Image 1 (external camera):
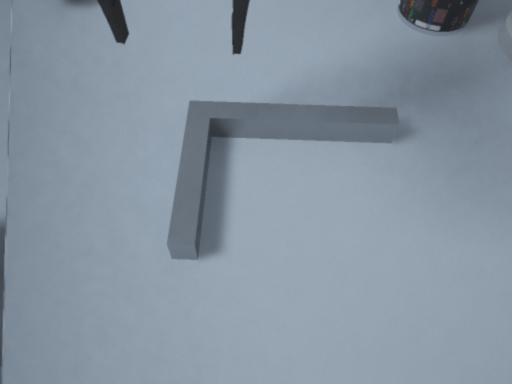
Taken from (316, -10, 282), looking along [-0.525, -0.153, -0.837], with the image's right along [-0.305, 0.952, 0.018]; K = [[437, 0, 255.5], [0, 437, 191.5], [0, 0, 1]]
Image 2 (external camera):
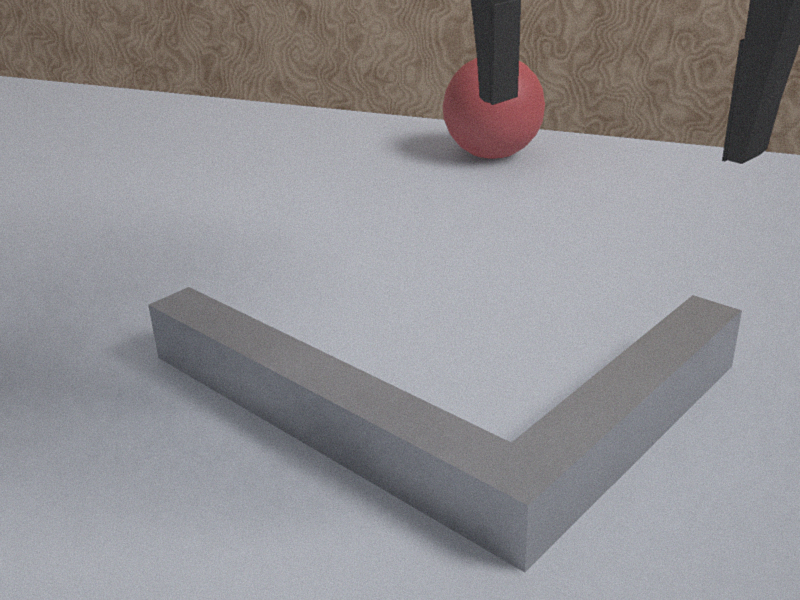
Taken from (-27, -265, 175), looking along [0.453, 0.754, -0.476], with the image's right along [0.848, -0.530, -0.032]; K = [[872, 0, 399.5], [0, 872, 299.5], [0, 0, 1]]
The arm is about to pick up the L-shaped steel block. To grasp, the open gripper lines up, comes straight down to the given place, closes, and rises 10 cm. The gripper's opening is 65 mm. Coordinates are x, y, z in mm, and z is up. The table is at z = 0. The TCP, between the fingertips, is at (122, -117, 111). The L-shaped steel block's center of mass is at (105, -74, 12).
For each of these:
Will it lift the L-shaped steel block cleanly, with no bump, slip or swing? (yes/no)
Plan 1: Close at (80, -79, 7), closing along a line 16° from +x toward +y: yes
